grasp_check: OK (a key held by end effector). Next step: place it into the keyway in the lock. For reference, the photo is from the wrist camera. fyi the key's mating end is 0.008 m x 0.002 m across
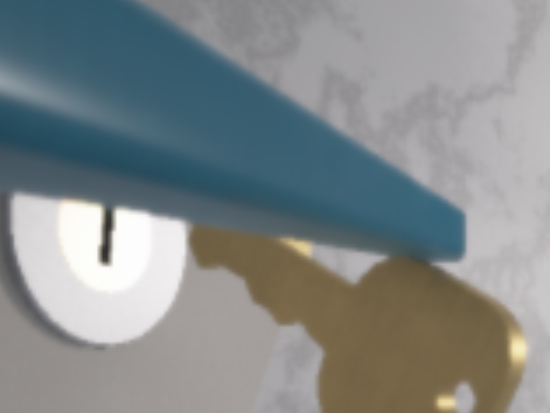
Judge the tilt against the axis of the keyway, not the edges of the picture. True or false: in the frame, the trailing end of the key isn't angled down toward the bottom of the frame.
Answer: False
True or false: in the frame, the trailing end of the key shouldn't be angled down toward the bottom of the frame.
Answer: True
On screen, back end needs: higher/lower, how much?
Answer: Higher, 27°
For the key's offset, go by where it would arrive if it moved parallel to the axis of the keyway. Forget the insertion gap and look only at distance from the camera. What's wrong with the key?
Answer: Too close to the camera.
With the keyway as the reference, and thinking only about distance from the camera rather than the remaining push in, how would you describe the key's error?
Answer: Closer to the camera than the target
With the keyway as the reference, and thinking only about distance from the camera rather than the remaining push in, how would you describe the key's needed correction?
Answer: Further from the camera
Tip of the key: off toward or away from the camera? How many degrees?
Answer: Away, 8°
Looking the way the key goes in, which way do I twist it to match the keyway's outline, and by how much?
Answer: Clockwise, 6°
